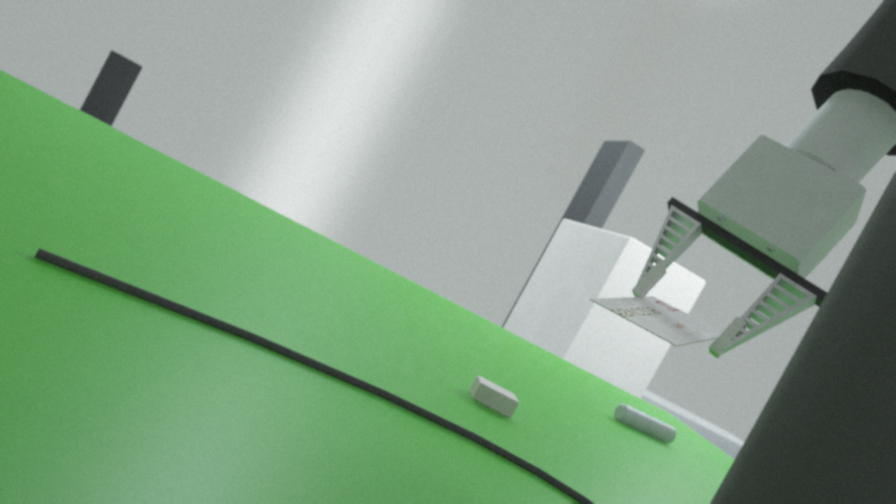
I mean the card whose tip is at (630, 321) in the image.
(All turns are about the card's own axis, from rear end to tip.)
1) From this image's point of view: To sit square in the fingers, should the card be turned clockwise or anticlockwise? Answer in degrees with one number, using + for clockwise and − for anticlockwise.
+10
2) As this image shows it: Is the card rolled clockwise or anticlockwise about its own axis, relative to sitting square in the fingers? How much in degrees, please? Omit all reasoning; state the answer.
Anticlockwise, 10 degrees
